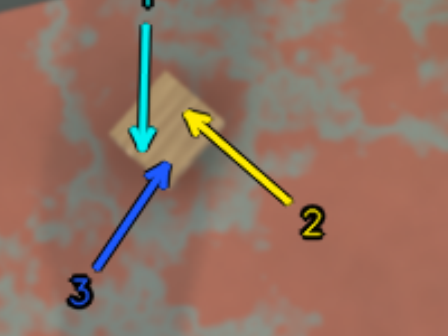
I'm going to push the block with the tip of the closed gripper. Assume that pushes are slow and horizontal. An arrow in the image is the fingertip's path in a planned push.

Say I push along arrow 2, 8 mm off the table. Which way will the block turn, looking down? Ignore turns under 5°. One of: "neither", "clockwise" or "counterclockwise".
counterclockwise
